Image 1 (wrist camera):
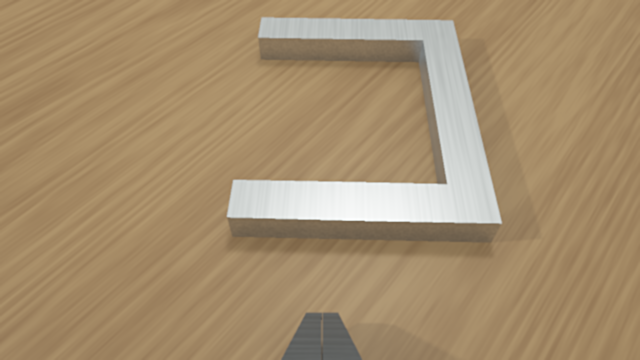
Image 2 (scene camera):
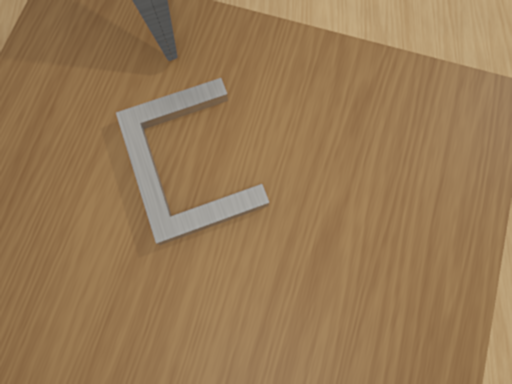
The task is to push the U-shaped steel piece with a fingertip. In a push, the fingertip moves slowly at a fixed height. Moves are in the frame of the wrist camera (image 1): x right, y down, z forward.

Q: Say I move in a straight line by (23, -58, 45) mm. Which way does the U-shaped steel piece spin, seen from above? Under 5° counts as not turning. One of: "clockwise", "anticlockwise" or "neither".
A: neither

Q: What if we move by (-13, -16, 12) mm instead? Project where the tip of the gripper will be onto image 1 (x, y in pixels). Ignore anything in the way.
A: (278, 263)
